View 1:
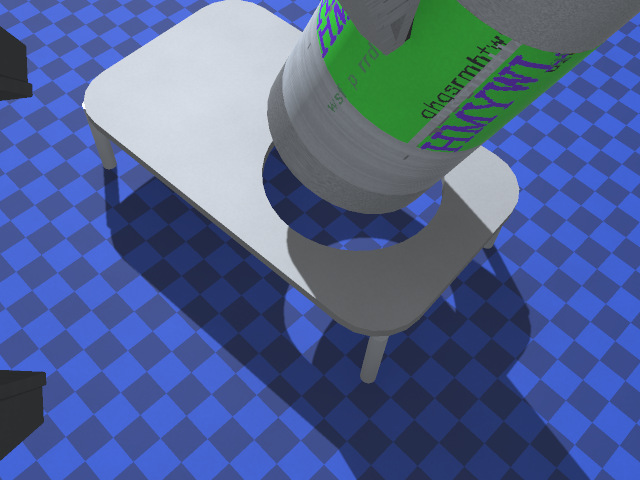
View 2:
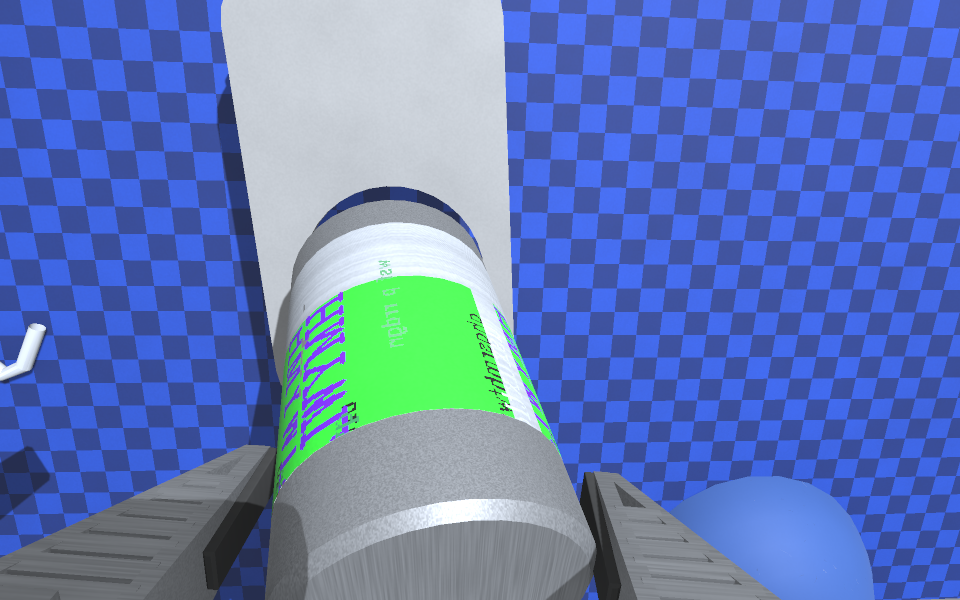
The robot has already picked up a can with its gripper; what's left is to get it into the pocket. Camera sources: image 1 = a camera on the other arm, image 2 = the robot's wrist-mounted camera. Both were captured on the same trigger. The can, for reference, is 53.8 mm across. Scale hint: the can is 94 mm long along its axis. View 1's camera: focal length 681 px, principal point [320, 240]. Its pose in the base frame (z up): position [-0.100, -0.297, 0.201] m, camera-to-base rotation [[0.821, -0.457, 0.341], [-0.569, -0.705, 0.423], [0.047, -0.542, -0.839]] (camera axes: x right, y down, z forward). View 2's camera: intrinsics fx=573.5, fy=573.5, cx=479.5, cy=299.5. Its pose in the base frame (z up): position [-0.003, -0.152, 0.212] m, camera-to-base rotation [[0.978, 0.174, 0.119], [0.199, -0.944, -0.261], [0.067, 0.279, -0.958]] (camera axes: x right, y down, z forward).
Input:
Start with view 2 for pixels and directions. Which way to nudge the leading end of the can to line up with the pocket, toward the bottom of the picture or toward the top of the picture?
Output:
down
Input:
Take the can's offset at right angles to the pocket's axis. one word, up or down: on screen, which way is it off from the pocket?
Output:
up
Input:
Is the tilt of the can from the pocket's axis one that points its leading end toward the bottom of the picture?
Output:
no
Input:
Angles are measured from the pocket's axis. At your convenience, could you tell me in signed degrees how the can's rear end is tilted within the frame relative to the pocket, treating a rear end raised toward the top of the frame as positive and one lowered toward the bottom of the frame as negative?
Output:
-20°
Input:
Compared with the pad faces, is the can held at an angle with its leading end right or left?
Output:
left
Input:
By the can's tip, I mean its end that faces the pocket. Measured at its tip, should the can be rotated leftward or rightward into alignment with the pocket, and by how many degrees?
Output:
Rightward, 9°
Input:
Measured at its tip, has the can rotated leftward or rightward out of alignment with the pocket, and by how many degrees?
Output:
Leftward, 9°
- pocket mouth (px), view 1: [353, 173]
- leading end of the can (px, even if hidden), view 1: [351, 133]
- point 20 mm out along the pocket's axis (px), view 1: [359, 129]
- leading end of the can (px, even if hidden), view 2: [390, 281]
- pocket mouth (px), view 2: [394, 277]
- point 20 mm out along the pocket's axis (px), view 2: [389, 294]
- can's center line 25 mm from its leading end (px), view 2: [398, 337]
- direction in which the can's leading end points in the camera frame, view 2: [-0.21, -0.59, 0.78]
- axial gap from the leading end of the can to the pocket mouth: 16.2 mm
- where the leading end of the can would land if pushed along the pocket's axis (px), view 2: [394, 269]
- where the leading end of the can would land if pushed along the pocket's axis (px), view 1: [347, 168]
